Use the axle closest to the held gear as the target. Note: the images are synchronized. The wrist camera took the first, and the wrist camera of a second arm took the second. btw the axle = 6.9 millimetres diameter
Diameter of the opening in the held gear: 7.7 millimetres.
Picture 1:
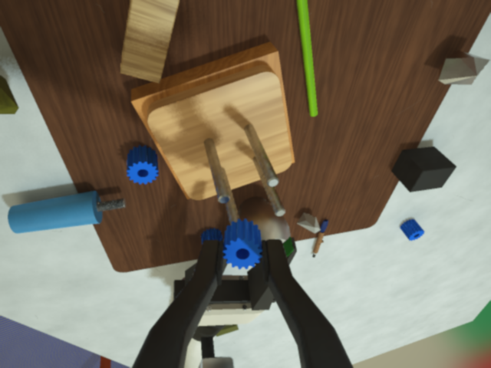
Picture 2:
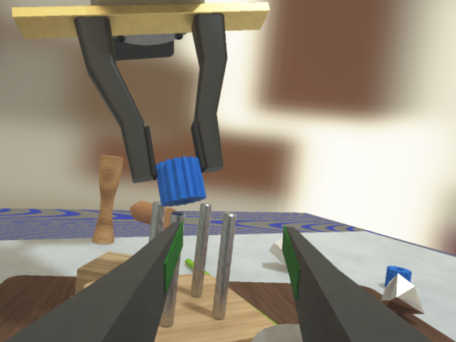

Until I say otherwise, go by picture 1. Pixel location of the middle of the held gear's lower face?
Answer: (242, 233)
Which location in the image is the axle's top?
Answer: (237, 228)
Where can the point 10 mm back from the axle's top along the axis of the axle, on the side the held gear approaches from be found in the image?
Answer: (240, 241)
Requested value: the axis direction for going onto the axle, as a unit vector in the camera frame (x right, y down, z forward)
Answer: [-0.24, -0.68, 0.69]
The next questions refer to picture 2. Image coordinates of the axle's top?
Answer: (178, 212)
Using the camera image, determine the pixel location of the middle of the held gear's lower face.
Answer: (184, 201)
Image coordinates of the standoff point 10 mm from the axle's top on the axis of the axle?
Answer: (180, 191)
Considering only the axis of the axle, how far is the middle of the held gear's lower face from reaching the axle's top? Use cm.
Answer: 0.5 cm
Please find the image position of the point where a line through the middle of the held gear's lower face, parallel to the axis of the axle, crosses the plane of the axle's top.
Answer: (182, 212)
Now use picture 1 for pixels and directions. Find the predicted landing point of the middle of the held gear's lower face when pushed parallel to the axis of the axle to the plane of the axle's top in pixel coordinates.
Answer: (240, 227)
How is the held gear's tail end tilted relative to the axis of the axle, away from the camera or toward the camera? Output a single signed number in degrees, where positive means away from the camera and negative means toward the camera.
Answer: -21
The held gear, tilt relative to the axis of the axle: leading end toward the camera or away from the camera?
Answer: Away
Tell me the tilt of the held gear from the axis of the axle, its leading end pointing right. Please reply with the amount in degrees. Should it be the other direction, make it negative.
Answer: 10
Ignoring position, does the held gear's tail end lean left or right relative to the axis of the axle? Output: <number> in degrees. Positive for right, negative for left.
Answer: -10
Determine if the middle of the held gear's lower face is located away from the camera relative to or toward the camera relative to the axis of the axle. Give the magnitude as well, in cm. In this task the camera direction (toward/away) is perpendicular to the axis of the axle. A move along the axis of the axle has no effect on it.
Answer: 0.0 cm
